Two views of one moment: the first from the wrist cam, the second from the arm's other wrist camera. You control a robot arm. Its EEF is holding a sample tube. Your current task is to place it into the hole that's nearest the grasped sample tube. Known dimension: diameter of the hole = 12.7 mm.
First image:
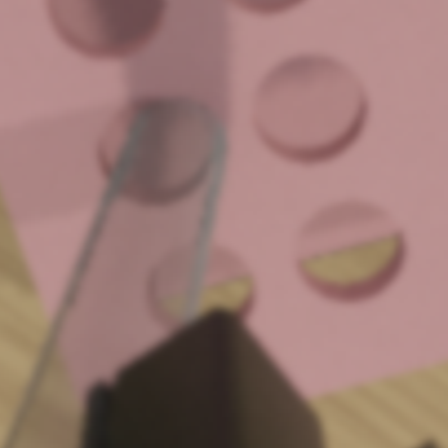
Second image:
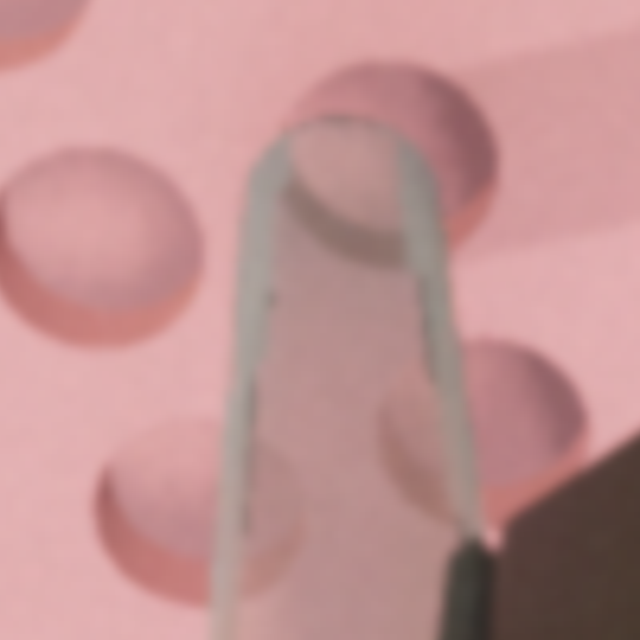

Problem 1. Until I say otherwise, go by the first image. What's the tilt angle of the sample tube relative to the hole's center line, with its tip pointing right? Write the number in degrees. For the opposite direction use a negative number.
5
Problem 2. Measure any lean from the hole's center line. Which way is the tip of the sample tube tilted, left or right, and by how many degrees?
Right, 5 degrees
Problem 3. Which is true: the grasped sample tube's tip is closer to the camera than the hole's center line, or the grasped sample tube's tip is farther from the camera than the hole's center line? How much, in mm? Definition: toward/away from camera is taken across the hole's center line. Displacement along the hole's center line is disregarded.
Closer, 1.8 mm
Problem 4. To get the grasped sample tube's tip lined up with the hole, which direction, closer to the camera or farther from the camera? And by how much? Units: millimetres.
Farther, 1.8 mm
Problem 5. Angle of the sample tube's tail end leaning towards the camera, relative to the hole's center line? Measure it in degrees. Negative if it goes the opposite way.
-3
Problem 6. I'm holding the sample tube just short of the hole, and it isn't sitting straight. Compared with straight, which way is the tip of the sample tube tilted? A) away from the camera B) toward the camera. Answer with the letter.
B
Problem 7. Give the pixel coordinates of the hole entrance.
[155, 153]
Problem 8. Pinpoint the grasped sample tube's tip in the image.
[178, 144]
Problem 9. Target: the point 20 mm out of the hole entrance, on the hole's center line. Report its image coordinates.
[151, 216]
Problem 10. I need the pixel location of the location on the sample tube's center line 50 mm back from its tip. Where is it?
[113, 361]
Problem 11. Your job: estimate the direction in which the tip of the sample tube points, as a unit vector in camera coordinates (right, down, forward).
[0.08, -0.40, 0.91]
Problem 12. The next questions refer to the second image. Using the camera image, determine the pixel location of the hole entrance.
[388, 165]
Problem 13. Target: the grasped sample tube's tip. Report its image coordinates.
[341, 207]
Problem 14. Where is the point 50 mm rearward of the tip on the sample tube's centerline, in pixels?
[352, 594]
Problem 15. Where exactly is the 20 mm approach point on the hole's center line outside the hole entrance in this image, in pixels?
[360, 301]
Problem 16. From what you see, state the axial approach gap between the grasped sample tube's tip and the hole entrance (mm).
2.1 mm
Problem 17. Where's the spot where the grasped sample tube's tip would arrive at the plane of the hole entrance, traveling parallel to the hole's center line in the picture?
[344, 194]
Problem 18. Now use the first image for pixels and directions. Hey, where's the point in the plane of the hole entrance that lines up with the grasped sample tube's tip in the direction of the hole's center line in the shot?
[178, 138]
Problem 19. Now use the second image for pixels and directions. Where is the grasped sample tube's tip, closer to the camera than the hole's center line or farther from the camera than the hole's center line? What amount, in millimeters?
Farther, 2.3 mm
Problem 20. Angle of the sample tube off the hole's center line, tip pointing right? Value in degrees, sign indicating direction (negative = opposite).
-5
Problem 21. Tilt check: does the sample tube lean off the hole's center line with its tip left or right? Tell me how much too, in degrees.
Left, 5 degrees
